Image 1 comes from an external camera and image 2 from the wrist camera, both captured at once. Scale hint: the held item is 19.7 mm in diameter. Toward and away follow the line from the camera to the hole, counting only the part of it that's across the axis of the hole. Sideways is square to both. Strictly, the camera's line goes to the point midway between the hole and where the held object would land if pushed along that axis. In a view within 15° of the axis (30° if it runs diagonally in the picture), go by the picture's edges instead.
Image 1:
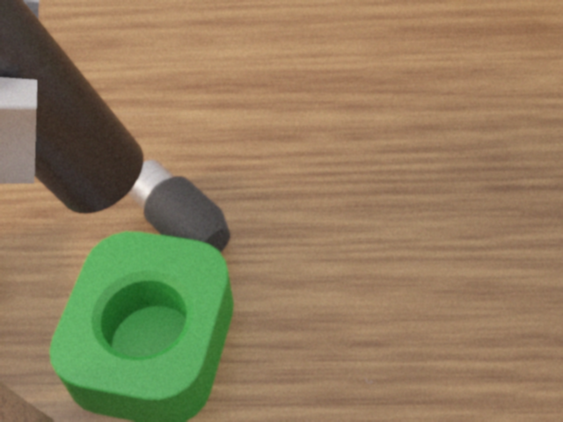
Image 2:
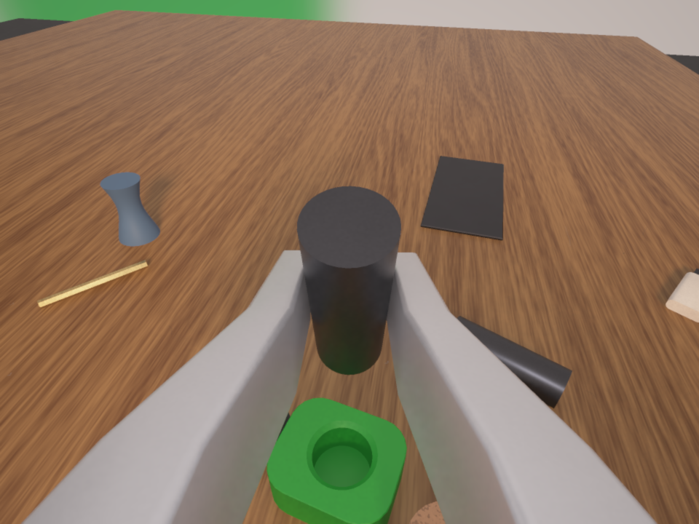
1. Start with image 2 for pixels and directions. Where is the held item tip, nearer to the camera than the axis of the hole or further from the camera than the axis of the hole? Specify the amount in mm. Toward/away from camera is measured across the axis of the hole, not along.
2.6 mm further
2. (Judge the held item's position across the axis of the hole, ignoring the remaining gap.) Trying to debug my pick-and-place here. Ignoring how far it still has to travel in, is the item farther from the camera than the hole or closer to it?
Farther
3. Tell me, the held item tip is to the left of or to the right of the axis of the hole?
Right
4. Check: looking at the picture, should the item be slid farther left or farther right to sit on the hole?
Farther left
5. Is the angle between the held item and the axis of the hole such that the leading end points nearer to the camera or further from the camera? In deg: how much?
18 degrees further
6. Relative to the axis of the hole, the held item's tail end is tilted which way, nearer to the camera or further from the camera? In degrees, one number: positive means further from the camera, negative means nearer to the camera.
-18
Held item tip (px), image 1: (100, 173)
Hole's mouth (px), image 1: (142, 313)
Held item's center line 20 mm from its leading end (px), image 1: (45, 112)
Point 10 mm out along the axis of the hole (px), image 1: (135, 294)
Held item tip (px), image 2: (349, 342)
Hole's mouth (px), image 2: (342, 453)
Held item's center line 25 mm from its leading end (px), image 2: (349, 303)
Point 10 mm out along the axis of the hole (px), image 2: (342, 439)
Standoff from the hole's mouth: 61.6 mm
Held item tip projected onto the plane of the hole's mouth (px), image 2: (347, 446)
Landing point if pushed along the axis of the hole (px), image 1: (152, 318)
